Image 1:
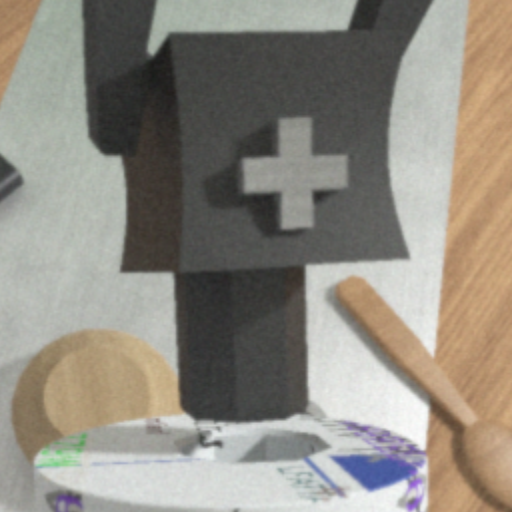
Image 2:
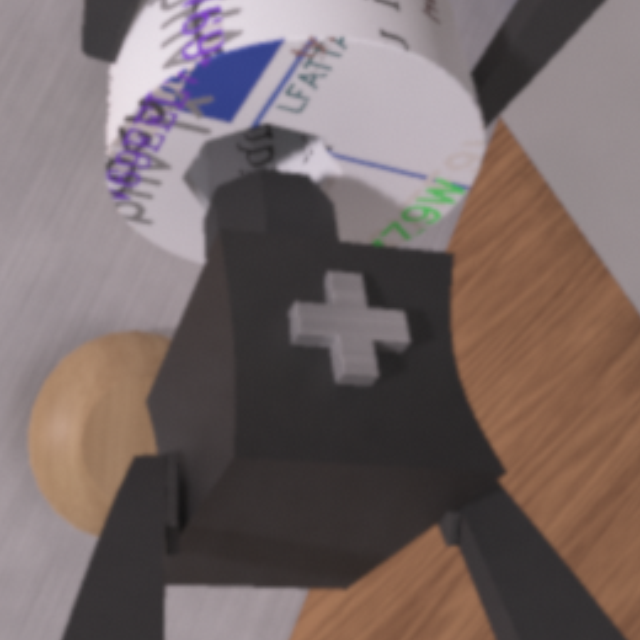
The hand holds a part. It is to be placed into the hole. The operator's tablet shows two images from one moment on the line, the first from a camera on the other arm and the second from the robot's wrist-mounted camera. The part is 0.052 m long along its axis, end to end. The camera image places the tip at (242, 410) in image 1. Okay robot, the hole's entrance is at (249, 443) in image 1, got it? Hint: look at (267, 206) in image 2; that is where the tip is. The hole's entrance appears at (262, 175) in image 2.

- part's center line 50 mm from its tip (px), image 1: (232, 96)
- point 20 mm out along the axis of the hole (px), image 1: (245, 322)
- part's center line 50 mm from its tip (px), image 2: (299, 519)
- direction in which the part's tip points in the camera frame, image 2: [-0.03, -0.81, 0.58]
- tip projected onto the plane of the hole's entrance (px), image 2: (264, 179)
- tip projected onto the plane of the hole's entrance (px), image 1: (243, 443)
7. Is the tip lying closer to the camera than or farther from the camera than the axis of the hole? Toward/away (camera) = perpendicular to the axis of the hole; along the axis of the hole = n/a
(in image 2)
farther
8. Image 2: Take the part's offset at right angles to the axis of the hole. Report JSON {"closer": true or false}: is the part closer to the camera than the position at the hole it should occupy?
{"closer": false}
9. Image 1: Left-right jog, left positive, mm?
-1.0 mm
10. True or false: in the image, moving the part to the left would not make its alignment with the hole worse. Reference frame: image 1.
False
